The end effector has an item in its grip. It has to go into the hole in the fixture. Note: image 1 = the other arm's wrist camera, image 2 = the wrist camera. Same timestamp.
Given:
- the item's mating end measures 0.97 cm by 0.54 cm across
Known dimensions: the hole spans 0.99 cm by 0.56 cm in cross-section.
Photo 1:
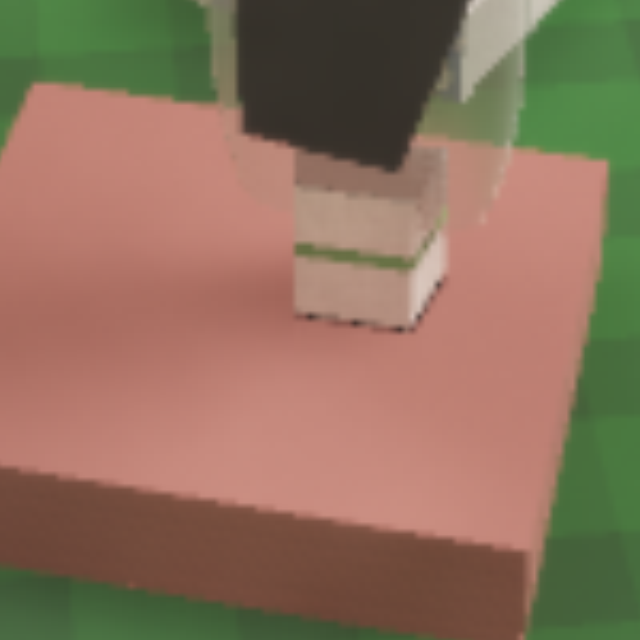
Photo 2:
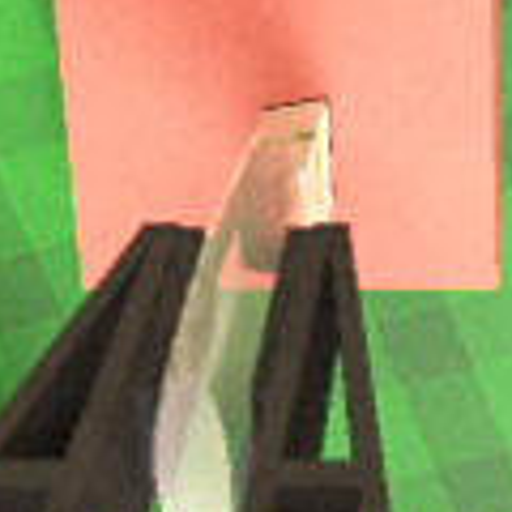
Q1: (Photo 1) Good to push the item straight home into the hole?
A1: Yes. It's lined up and straight, so guide it straight in.
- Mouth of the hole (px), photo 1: (361, 295)
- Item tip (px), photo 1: (360, 293)
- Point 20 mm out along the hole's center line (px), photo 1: (366, 43)
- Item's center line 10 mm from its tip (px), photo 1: (363, 171)
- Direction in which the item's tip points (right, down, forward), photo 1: [0.00, 0.79, 0.61]
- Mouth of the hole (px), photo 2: (298, 148)
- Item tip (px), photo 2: (298, 148)
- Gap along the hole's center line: 0.2 mm
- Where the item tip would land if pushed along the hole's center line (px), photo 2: (298, 147)
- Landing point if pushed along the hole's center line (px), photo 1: (360, 294)
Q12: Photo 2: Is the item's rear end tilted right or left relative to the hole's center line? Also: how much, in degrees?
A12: 0 deg
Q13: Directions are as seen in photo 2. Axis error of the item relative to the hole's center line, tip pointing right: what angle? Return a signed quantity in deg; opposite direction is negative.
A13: 0
